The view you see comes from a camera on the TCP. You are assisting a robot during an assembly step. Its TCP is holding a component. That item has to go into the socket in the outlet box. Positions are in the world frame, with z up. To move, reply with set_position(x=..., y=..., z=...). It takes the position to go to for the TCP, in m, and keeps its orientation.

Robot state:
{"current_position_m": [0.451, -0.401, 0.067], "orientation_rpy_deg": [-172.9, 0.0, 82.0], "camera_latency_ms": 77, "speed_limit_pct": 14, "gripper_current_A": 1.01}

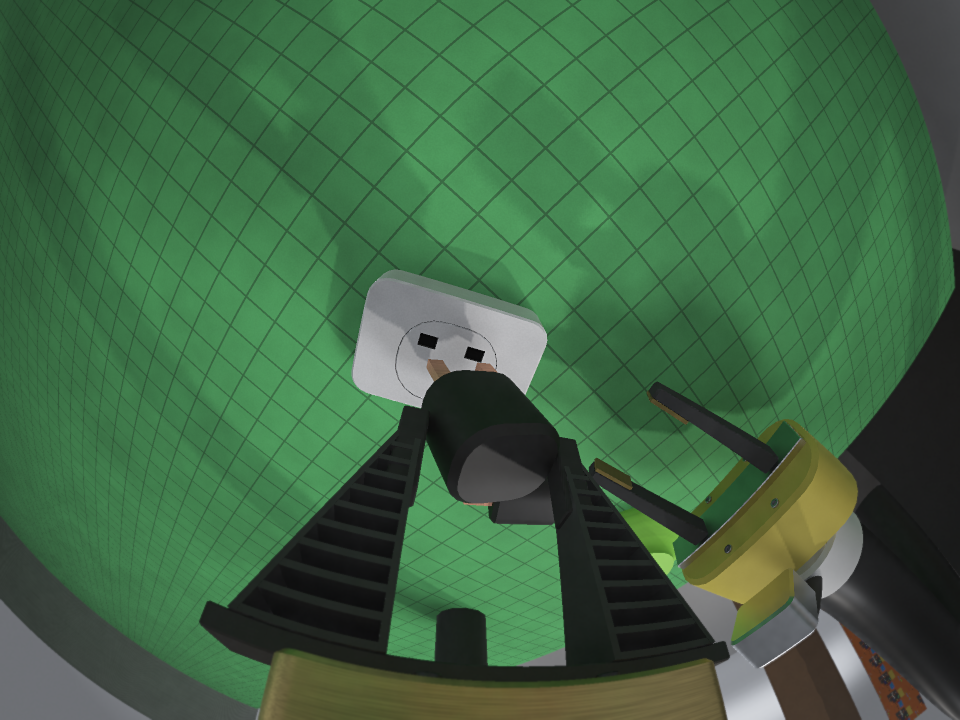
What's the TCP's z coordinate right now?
0.067 m
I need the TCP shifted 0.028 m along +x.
set_position(x=0.479, y=-0.401, z=0.067)
